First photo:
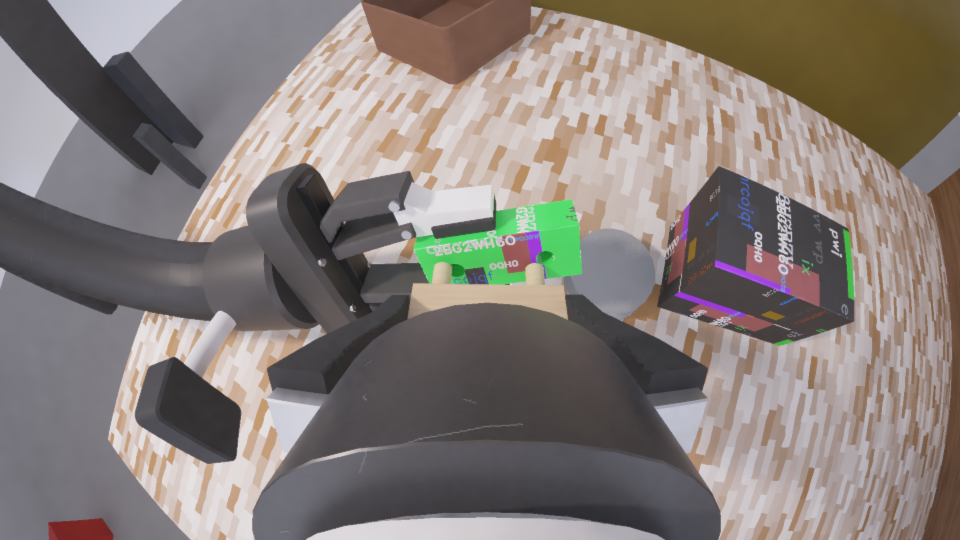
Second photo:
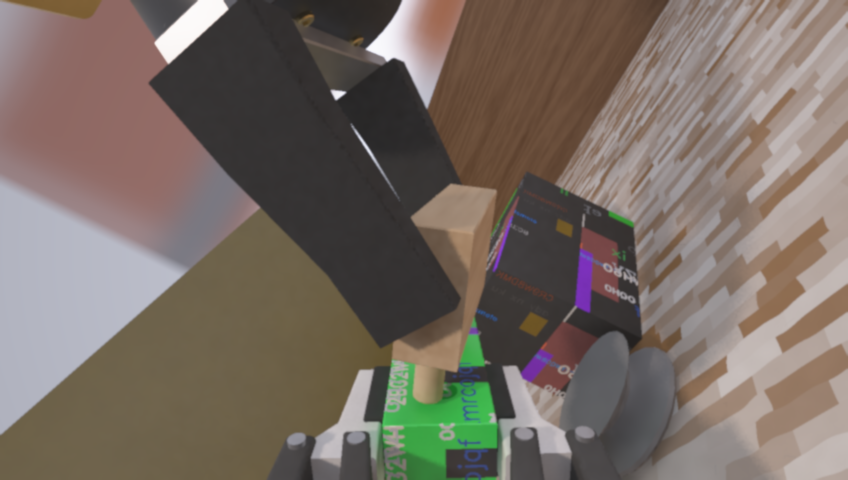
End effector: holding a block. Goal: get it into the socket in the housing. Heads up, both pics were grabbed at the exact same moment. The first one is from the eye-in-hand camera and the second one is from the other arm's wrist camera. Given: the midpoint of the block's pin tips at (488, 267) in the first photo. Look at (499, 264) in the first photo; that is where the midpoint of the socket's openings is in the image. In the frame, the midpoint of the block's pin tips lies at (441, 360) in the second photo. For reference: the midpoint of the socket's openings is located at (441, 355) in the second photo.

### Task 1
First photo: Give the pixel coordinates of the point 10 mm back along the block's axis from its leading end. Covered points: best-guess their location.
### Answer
(488, 285)
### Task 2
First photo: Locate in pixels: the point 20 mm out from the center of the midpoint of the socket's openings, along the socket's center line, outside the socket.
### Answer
(499, 298)
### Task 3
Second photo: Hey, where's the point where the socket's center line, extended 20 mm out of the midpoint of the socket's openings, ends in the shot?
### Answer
(439, 297)
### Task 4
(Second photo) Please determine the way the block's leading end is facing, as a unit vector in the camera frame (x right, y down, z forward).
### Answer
[-0.09, 0.95, 0.29]
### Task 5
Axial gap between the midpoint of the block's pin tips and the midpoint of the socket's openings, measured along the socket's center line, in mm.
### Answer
1 mm
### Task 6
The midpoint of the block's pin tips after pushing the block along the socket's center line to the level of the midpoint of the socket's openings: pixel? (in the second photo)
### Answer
(441, 362)
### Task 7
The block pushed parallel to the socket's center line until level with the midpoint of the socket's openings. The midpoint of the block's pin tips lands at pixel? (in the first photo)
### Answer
(488, 265)
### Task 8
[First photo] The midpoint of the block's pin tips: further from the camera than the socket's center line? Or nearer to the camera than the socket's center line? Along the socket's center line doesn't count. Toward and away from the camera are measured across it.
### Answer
further
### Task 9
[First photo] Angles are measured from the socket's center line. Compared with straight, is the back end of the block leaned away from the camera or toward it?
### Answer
Away from the camera
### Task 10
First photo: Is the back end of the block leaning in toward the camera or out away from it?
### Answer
away
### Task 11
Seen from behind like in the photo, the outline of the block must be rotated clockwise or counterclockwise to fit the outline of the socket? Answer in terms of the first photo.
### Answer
counterclockwise
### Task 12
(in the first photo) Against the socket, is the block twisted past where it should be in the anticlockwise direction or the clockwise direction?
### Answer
clockwise
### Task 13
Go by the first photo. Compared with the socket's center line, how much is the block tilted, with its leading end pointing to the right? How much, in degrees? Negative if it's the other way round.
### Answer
-1
